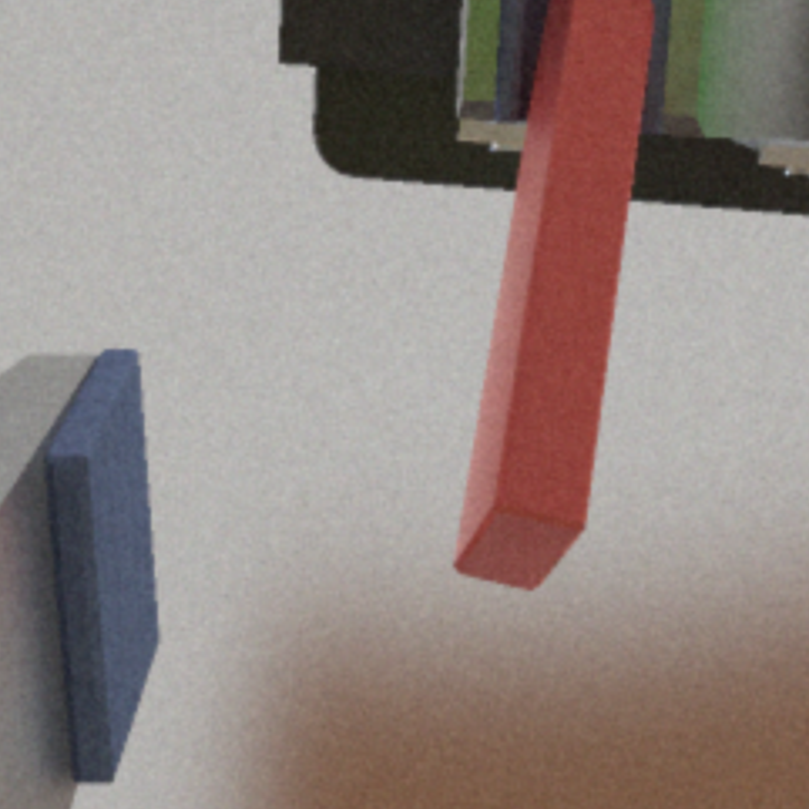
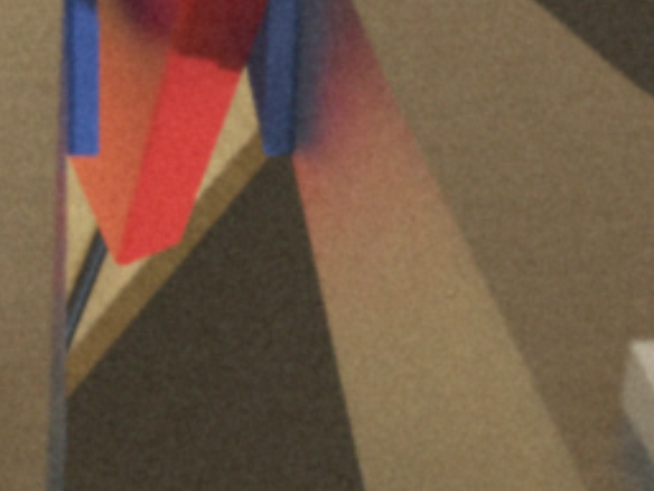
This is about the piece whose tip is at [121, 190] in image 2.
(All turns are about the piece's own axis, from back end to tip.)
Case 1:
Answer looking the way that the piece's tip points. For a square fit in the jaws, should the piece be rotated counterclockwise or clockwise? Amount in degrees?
clockwise, 23°
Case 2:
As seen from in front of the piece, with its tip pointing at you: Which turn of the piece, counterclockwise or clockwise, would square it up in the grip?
counterclockwise
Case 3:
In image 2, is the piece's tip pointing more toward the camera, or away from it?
away
